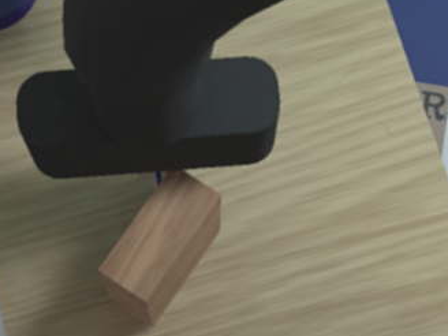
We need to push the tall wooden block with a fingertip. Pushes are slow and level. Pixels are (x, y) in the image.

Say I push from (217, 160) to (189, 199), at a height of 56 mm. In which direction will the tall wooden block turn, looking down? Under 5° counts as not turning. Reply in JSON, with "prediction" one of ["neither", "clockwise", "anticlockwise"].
{"prediction": "neither"}

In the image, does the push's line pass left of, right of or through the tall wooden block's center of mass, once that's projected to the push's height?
Through it

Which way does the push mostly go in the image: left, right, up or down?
down
